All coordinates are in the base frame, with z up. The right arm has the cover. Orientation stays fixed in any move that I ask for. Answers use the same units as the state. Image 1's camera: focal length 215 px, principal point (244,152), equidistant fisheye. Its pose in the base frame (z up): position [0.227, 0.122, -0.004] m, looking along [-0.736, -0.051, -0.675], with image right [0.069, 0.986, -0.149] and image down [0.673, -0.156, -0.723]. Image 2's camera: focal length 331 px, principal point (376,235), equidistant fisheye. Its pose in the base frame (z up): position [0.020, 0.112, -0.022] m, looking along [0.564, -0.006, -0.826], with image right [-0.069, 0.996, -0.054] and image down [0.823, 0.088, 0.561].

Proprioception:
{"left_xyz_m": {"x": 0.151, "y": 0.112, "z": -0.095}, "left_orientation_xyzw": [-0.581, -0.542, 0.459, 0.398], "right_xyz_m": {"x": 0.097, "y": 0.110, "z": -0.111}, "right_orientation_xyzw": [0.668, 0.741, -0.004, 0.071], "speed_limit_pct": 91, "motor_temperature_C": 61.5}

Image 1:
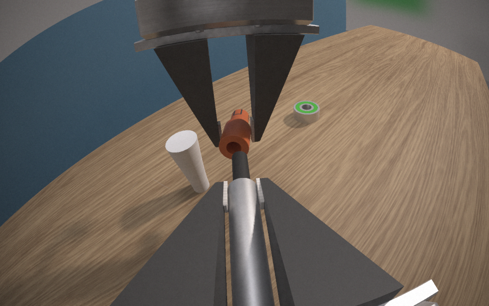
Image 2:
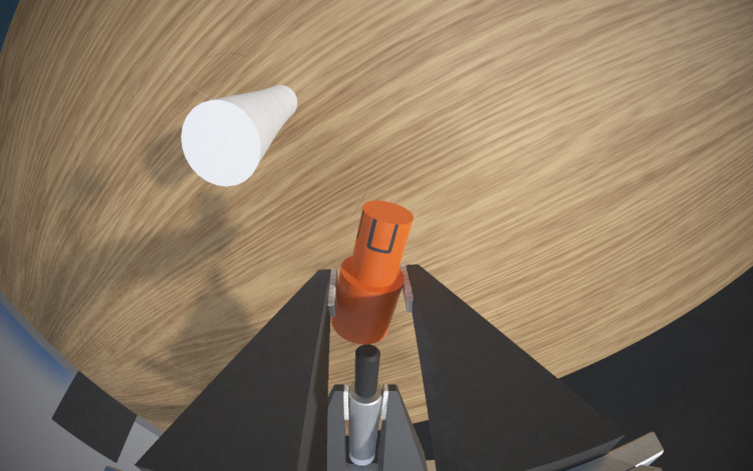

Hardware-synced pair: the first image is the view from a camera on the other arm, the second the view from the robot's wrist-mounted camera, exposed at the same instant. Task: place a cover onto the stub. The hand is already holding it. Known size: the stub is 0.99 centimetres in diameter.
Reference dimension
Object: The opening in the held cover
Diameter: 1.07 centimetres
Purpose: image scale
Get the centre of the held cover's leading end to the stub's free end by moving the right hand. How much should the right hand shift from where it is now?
{"x": 0.012, "y": 0.004, "z": 0.003}
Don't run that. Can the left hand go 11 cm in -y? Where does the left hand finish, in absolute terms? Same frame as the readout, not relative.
{"x": 0.151, "y": 0.002, "z": -0.095}
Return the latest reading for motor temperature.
61.5 C
